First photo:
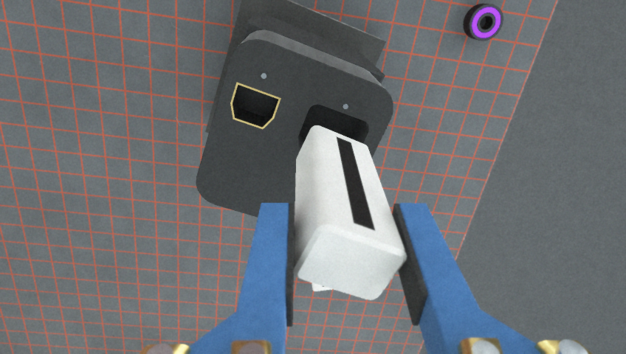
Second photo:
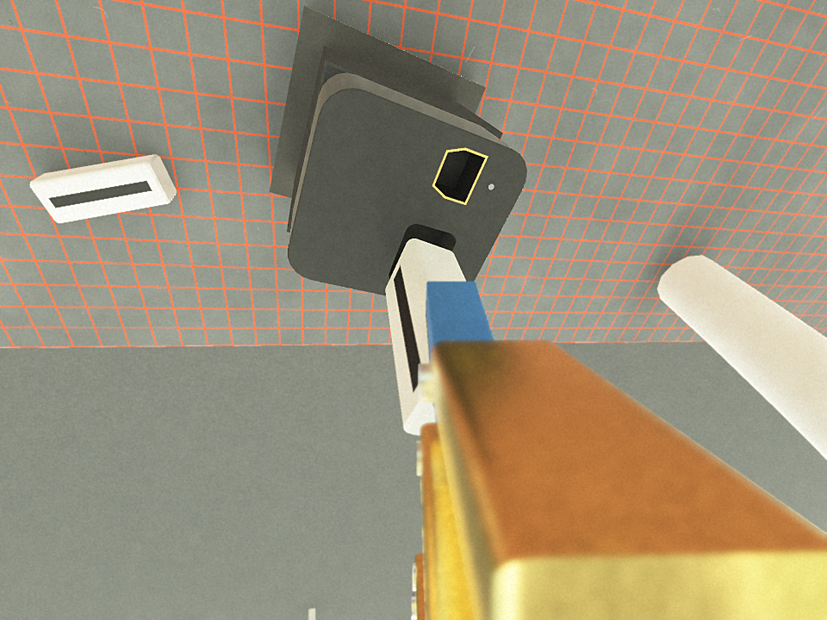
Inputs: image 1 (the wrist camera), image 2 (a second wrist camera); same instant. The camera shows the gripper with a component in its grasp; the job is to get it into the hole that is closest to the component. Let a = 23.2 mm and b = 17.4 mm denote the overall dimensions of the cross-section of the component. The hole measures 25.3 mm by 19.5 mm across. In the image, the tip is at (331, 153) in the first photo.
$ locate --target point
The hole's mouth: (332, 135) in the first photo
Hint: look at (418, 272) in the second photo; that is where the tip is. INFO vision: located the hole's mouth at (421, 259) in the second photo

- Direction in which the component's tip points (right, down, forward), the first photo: [-0.03, -0.49, 0.87]
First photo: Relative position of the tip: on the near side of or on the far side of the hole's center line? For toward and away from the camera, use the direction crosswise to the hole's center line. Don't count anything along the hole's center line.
Far side
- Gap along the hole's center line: 10.8 mm
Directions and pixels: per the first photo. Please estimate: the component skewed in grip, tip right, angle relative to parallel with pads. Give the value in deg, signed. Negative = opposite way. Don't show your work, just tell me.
0
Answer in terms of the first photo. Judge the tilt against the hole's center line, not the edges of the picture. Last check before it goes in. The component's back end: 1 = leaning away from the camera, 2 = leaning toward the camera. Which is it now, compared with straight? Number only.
1
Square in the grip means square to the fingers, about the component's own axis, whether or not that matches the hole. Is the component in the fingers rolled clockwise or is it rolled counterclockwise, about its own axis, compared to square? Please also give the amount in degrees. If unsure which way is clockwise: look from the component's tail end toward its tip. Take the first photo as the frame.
23° clockwise
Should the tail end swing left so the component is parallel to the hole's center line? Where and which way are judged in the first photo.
No
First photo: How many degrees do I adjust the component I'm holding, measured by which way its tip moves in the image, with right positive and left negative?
-2°
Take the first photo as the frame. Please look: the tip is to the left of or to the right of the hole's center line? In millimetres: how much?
2.1 mm left
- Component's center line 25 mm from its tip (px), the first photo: (337, 188)
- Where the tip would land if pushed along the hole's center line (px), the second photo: (413, 257)
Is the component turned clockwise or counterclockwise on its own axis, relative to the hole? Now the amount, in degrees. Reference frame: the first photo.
3° clockwise
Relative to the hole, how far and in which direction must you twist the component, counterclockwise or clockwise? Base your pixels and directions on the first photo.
Twist it 3° counterclockwise.
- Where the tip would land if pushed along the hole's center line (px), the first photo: (329, 143)
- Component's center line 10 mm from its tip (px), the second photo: (423, 287)
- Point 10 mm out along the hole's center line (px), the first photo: (335, 144)
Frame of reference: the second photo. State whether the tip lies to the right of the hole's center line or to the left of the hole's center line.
Left
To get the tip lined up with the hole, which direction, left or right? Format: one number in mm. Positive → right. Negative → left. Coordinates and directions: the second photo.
2.6
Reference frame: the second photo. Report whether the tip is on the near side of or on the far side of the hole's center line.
Near side
